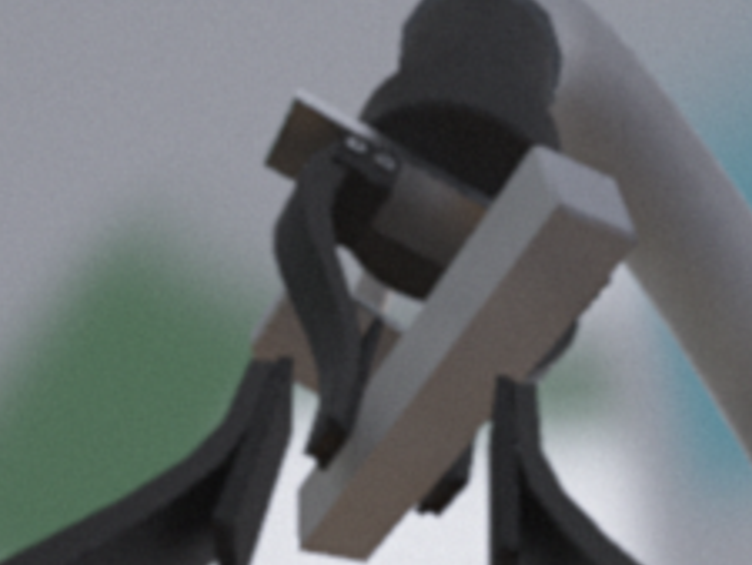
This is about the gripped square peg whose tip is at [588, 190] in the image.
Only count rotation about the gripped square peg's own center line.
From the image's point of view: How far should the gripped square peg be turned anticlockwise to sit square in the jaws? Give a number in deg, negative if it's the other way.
-16
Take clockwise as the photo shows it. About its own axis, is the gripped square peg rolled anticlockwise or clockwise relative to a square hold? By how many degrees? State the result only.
16° anticlockwise
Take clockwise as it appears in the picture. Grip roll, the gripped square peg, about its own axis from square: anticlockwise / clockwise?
anticlockwise
